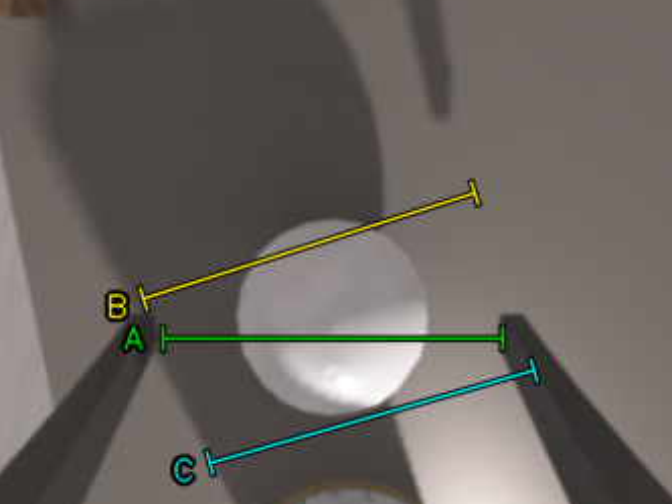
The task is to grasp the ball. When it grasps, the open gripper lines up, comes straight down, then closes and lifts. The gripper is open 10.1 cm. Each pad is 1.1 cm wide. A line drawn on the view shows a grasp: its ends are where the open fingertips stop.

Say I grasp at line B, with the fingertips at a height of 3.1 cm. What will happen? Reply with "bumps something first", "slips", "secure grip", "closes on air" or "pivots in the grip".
slips
